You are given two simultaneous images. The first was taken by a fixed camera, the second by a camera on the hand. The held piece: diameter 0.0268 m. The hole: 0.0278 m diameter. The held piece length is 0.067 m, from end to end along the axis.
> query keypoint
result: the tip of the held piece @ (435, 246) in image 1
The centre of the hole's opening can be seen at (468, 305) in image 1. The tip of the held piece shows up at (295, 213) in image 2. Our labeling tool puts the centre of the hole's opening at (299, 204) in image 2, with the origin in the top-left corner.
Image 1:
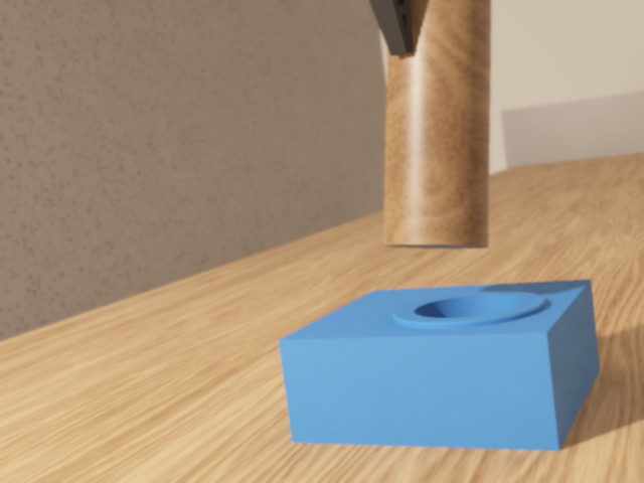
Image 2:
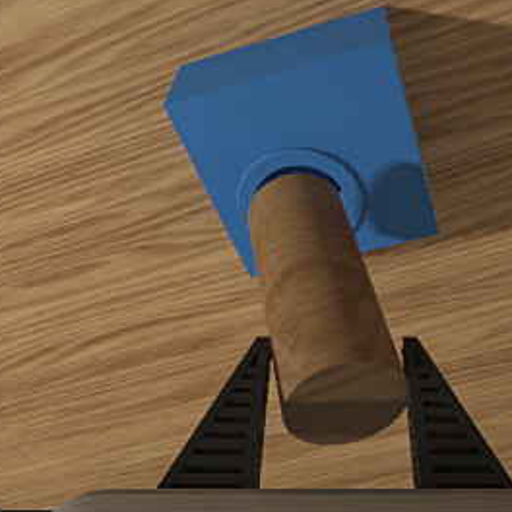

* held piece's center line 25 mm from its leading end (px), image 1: (437, 150)
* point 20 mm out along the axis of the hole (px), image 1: (459, 228)
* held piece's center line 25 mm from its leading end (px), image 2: (311, 272)
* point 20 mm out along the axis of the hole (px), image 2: (296, 245)
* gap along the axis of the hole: 15 mm
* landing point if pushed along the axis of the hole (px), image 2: (298, 183)
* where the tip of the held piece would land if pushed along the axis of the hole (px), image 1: (442, 305)
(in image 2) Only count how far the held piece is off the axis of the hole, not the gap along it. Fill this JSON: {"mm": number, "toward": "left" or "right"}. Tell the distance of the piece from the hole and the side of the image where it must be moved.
{"mm": 1, "toward": "right"}
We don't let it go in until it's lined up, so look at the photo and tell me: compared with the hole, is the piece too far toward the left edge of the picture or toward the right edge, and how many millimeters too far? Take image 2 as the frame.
Toward the left edge, 1 mm
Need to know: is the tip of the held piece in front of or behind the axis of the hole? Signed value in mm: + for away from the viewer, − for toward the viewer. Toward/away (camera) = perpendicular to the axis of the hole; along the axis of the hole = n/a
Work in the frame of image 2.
-8
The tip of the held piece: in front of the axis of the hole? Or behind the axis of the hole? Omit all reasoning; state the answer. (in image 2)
in front
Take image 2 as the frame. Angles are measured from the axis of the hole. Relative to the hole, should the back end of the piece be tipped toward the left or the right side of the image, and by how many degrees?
Toward the left side, 12 degrees
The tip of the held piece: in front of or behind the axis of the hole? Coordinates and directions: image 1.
behind
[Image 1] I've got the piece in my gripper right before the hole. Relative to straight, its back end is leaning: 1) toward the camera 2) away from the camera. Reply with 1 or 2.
2
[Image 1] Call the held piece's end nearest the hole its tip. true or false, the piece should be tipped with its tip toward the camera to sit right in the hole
false
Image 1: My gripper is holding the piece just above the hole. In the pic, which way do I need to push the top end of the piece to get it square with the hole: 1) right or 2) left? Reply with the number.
2
